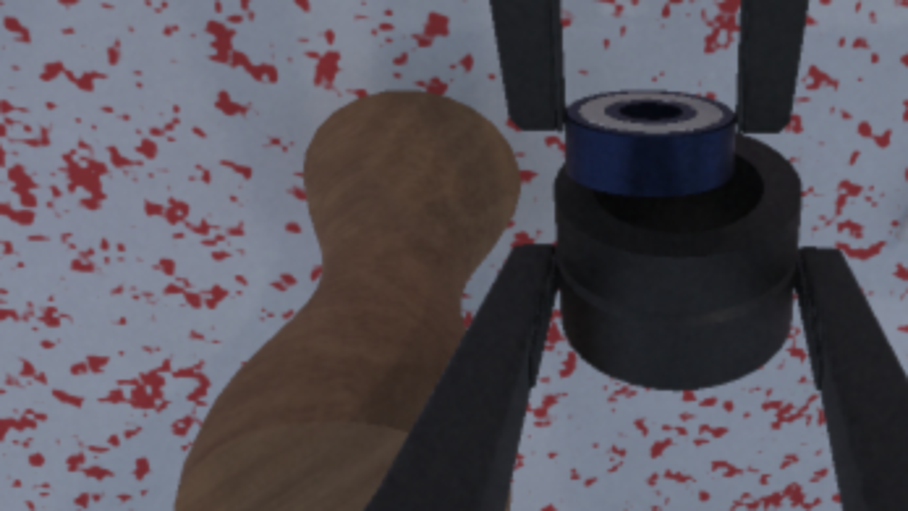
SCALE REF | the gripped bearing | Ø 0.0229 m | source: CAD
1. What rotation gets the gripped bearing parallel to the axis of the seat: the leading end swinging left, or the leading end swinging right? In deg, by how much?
right, 1°
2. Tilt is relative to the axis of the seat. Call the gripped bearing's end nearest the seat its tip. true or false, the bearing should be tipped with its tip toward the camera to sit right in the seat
false
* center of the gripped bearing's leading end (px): (649, 167)
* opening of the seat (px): (678, 184)
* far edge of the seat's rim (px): (677, 141)
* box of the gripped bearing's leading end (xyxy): [565, 142, 733, 196]
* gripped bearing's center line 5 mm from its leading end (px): (650, 132)
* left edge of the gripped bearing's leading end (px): (565, 165)
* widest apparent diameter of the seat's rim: 171 px
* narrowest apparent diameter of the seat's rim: 91 px
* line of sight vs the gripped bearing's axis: 71°
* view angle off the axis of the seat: 58°
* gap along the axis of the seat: 2.7 mm
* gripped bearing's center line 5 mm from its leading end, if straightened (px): (649, 135)
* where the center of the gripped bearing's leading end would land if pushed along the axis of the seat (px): (649, 184)
